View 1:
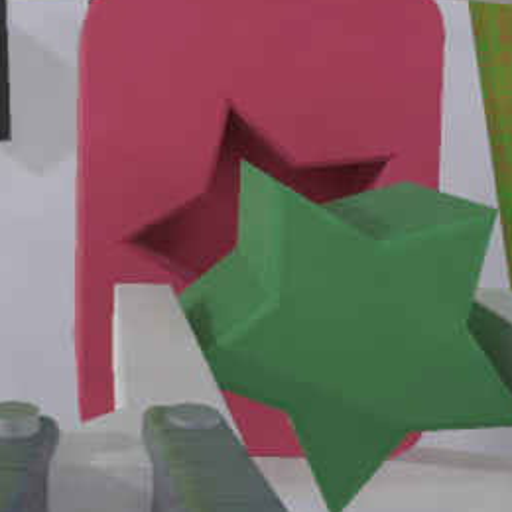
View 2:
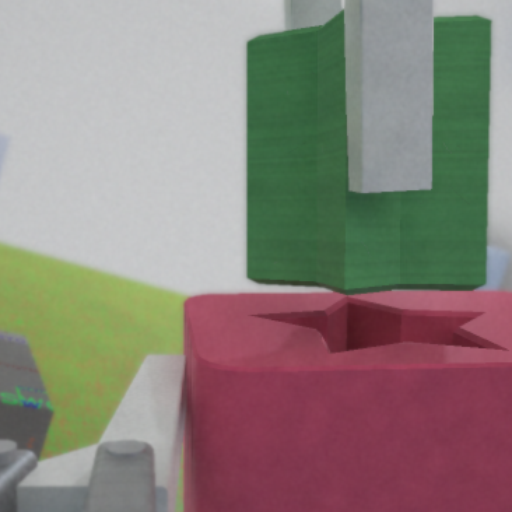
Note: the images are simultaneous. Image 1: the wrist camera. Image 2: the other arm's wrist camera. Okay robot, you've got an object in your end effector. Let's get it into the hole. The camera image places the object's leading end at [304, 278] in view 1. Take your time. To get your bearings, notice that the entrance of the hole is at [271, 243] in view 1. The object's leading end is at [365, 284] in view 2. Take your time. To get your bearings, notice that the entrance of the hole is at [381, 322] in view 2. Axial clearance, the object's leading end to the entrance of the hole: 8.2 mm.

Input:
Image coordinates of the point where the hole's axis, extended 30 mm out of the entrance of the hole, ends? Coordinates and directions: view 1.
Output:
[315, 272]

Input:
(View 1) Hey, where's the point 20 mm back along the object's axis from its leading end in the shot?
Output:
[326, 302]

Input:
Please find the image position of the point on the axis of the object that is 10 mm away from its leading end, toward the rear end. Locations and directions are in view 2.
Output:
[366, 230]

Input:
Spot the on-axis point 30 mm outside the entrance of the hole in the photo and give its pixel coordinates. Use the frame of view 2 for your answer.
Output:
[387, 165]

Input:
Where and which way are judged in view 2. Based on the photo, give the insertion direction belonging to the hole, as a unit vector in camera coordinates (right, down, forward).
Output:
[-0.01, 0.99, 0.15]

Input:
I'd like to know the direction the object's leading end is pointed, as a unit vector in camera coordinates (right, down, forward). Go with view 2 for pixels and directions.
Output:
[0.00, 1.00, 0.07]

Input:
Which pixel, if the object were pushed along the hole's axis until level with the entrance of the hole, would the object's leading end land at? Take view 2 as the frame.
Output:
[363, 327]

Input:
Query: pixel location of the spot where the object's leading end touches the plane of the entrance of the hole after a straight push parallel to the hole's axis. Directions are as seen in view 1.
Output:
[293, 270]

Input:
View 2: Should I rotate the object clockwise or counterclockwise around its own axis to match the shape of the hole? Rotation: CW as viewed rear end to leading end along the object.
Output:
Clockwise

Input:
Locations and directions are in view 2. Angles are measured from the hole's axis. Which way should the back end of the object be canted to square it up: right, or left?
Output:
It should be canted right.

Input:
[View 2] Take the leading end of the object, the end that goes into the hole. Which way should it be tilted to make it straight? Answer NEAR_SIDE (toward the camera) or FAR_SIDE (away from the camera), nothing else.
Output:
FAR_SIDE

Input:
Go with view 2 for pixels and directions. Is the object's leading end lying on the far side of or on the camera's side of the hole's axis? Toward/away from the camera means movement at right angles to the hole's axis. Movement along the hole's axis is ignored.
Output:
Camera's side

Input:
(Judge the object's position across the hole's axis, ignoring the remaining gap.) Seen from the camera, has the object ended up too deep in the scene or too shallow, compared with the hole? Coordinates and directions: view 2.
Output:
Too shallow

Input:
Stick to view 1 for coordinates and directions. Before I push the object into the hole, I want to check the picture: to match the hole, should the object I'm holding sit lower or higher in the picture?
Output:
higher

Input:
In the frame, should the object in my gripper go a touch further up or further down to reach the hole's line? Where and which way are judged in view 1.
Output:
up

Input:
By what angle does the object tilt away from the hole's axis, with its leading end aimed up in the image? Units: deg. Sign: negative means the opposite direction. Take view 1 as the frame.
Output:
0.1

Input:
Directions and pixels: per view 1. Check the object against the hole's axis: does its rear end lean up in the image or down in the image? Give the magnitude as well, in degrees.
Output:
0.1 degrees down
